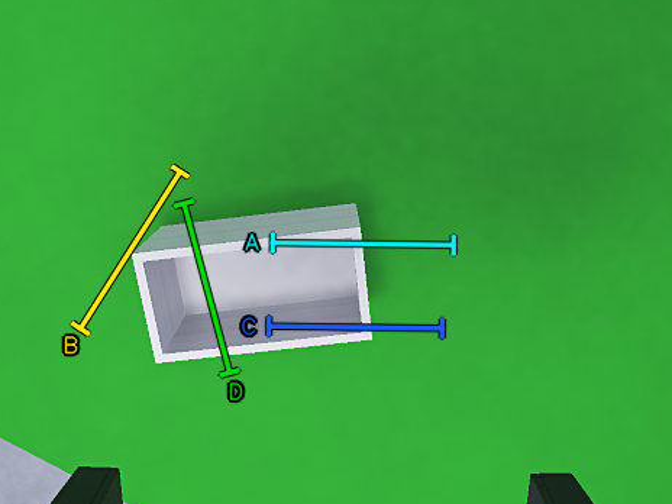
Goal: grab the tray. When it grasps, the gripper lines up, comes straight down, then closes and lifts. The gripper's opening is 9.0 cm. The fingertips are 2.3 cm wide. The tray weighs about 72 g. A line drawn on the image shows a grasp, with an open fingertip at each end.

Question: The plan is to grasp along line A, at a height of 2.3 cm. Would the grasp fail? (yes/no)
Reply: yes
